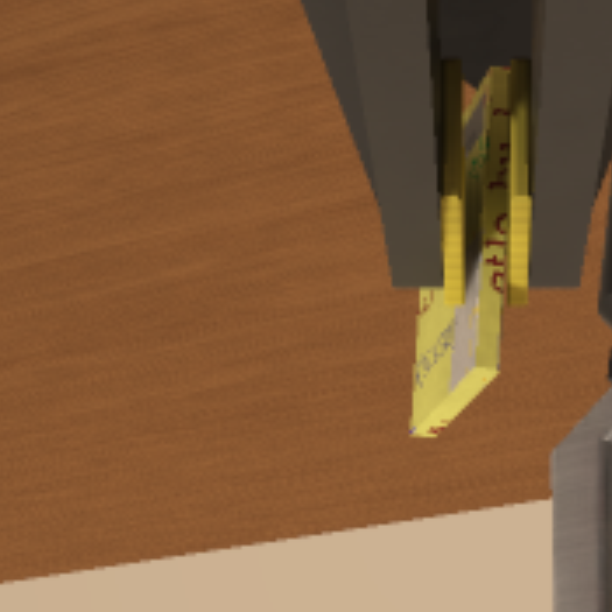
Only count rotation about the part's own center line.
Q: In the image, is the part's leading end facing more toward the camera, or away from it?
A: away
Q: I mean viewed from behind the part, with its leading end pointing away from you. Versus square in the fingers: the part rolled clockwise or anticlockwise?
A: clockwise
